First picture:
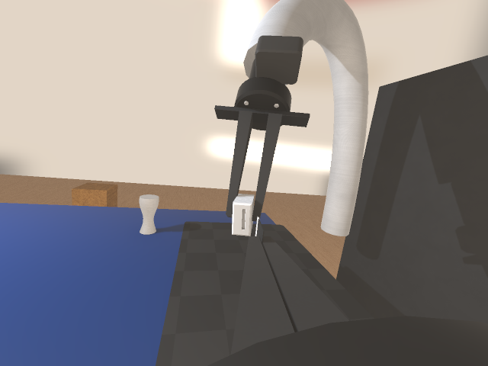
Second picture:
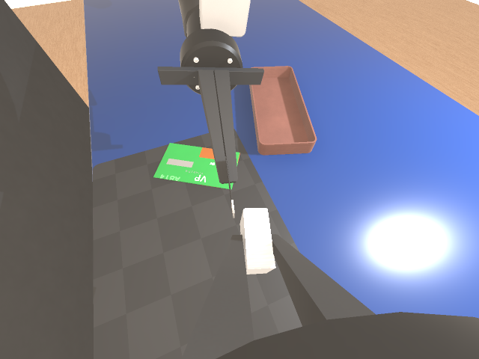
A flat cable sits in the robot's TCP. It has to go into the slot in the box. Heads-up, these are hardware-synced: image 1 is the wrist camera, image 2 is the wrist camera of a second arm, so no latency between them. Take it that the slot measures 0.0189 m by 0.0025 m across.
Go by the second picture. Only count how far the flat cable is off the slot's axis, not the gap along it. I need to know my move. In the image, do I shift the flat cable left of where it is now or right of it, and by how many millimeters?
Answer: Right of it, 12.3 mm

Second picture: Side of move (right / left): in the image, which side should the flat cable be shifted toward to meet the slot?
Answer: Right

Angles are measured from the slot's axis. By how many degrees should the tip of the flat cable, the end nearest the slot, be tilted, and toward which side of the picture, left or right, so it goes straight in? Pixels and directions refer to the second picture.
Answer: 6° to the left

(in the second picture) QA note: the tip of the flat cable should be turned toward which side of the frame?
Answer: Left

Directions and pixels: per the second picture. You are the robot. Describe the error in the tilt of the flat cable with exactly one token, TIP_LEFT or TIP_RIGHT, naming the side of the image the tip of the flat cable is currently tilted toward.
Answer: TIP_RIGHT

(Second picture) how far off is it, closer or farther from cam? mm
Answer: farther, 3.4 mm

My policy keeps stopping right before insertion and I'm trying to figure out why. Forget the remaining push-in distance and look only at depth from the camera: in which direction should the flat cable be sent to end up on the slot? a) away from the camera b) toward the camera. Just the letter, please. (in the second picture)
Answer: b

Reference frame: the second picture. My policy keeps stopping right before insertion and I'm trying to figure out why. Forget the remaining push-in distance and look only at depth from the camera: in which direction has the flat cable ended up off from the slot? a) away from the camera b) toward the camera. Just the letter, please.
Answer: a

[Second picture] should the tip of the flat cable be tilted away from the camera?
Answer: no
